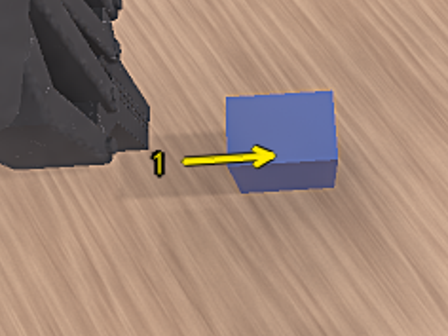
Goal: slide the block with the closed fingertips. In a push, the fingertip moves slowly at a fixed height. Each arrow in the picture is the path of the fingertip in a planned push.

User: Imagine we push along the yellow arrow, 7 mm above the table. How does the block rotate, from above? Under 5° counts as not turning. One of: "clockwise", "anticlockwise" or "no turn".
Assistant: no turn
